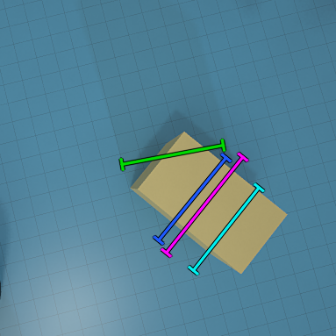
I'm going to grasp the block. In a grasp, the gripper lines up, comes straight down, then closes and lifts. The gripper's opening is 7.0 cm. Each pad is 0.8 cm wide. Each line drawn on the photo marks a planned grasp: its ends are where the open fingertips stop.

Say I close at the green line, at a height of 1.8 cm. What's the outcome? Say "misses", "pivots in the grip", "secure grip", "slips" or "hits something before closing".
slips
